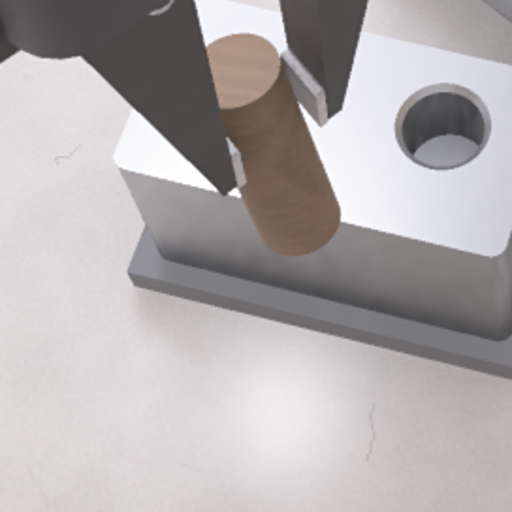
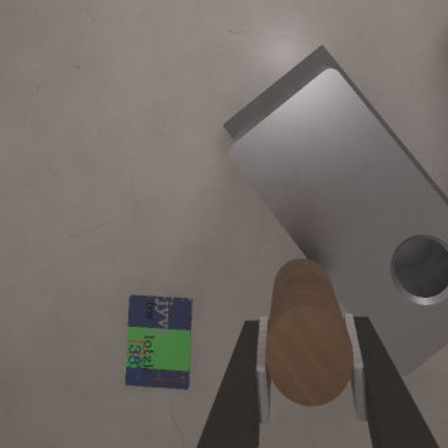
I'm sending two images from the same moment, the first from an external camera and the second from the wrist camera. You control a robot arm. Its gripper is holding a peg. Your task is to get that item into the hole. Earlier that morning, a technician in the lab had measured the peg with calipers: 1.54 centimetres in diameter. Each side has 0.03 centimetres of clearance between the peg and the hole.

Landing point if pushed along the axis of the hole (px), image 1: x=304, y=235
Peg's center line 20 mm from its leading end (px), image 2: x=304, y=312
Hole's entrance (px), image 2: x=424, y=269
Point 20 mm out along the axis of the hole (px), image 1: x=436, y=78

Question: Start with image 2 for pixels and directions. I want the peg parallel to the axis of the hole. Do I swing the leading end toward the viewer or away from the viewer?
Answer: Toward

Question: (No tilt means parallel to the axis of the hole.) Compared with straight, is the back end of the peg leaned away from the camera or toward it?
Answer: Toward the camera
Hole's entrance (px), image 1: x=442, y=126
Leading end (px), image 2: x=302, y=290
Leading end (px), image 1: x=299, y=220
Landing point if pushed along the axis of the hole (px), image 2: x=301, y=278
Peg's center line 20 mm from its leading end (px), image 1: x=272, y=158

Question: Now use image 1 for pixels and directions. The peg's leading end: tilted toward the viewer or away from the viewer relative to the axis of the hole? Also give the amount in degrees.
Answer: 11° toward

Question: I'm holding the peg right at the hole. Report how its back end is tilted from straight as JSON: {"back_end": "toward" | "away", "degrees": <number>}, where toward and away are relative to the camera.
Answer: {"back_end": "away", "degrees": 11}

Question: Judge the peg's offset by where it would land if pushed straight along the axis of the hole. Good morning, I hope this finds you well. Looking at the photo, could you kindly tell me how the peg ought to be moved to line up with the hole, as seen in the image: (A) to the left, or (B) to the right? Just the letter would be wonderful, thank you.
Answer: B

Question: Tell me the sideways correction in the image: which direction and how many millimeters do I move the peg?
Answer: Right, 29.5 mm

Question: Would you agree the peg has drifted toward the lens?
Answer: Yes

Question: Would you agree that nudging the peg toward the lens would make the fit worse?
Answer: Yes
